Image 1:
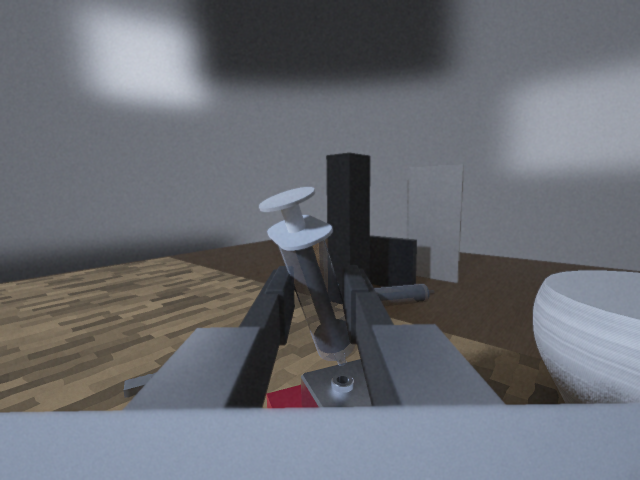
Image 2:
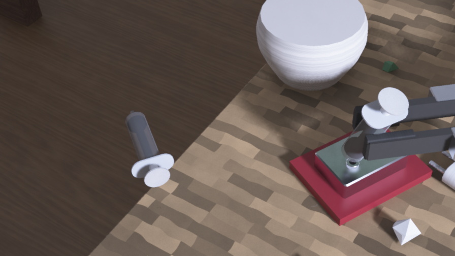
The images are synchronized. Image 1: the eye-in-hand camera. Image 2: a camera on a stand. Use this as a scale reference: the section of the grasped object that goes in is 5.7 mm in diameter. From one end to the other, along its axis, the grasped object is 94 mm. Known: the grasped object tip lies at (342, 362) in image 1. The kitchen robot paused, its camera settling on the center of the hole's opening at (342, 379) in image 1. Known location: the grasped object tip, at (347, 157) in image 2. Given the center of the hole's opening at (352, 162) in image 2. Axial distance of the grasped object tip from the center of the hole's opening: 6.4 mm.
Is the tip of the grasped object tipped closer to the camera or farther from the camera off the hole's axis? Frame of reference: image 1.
Farther
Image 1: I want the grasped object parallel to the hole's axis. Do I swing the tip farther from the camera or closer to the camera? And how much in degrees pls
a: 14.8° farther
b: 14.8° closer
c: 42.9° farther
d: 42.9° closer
b
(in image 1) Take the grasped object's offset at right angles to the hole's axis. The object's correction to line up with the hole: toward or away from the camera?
Toward
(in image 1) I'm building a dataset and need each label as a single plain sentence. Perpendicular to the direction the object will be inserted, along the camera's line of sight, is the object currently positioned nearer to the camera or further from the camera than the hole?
It is positioned further from the camera.
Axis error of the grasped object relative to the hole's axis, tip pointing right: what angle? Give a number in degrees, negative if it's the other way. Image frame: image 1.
14.1
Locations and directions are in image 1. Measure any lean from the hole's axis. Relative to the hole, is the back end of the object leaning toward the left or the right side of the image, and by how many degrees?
Toward the left side, 14.1 degrees
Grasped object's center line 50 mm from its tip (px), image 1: (315, 284)
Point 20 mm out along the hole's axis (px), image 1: (342, 343)
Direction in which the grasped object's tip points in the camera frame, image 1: [0.28, 0.89, 0.37]
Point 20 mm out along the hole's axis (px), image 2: (354, 146)
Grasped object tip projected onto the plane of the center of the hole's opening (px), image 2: (346, 162)
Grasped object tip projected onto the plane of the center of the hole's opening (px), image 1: (342, 373)
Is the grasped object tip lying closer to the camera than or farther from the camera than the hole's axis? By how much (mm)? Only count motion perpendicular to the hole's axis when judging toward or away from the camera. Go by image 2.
Closer, 1.7 mm
